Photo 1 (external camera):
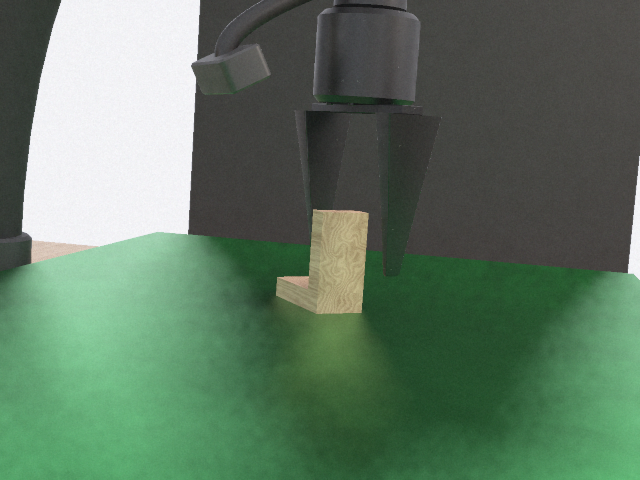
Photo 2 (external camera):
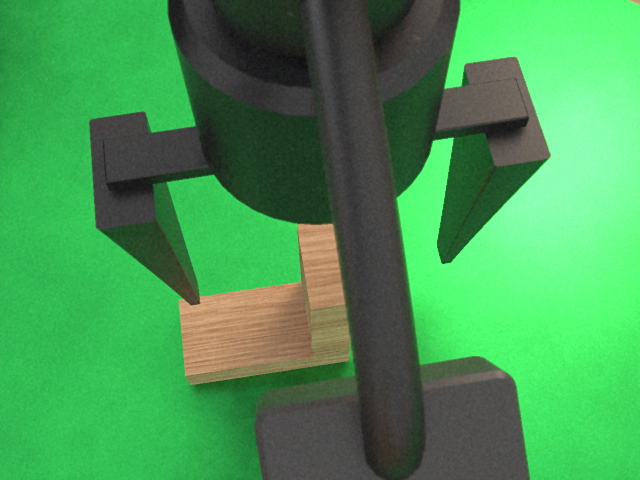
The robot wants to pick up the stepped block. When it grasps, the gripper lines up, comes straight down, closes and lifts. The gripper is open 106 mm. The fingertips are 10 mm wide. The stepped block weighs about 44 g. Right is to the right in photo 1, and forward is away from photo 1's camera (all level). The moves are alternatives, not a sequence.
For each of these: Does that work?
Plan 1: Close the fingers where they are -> Yes.
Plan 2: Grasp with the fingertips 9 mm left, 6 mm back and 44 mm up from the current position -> No.
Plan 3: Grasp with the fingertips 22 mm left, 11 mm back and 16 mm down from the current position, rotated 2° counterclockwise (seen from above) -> Yes.
